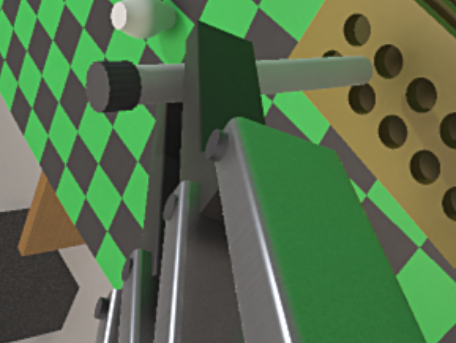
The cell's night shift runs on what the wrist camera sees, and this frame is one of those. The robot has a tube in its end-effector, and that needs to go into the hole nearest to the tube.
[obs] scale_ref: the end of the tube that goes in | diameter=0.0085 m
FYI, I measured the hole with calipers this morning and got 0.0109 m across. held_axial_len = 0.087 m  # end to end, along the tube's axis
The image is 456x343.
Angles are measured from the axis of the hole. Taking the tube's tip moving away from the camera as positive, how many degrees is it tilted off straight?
-4°

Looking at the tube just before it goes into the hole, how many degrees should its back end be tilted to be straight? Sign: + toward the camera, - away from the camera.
+4°

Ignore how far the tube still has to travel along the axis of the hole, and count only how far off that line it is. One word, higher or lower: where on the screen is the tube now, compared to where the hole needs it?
lower

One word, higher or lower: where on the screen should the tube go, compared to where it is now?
higher

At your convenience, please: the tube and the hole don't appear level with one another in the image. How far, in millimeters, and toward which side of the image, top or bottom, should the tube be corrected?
Toward the top, 1.9 mm
